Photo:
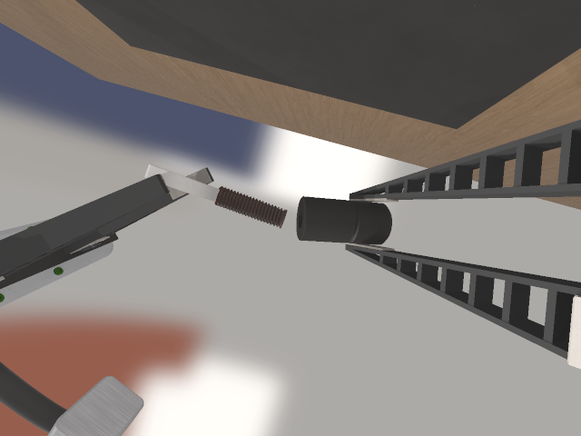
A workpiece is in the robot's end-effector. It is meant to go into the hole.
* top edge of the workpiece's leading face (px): x=287, y=209
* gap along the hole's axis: 8.6 mm
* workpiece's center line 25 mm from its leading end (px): x=235, y=201
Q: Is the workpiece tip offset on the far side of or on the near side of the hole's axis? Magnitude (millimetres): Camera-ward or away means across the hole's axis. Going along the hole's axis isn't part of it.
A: Can't tell exactly from this view: probably between 9.0 mm to the near side and 2.0 mm to the far side. I'd look again from closer, or from another side.
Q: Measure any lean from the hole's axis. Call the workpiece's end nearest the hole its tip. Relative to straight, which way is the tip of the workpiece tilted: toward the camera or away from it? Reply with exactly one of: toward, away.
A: toward
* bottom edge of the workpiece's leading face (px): x=280, y=228
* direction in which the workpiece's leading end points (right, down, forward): [0.94, 0.34, -0.01]
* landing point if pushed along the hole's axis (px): x=301, y=220
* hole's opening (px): x=300, y=218
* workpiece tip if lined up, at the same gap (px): x=283, y=217
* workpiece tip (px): x=284, y=219
